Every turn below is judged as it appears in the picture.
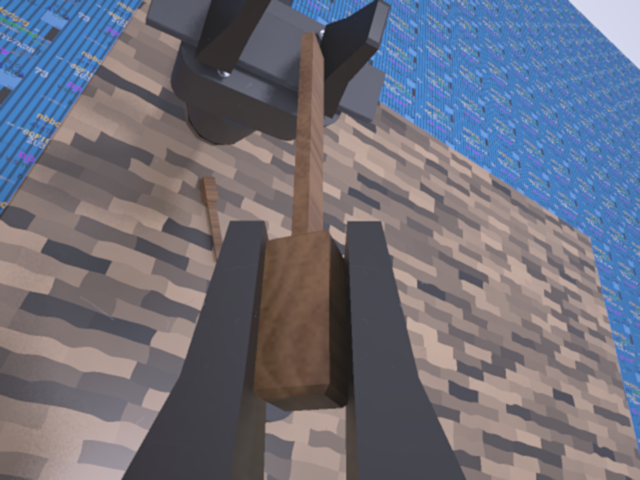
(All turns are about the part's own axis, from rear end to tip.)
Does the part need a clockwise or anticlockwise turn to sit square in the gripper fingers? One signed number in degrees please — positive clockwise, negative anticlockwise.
18

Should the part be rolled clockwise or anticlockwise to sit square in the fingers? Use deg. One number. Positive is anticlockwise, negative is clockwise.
-18
